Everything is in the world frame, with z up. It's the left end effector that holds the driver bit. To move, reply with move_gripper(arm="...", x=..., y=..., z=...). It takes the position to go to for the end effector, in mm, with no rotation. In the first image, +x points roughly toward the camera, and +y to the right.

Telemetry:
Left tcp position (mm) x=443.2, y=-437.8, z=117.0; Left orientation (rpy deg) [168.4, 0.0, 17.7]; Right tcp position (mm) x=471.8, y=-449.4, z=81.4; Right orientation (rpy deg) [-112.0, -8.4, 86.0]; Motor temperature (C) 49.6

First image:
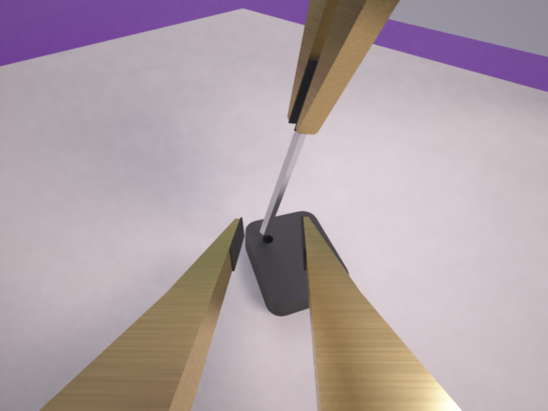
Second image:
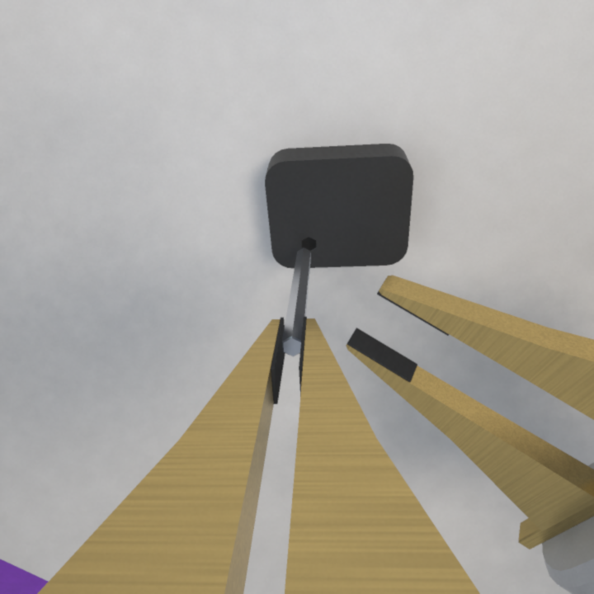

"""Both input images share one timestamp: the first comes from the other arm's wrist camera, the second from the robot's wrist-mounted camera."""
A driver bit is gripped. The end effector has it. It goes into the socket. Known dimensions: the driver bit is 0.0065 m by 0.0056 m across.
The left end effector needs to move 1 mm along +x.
move_gripper(arm="left", x=444.2, y=-437.8, z=117.0)
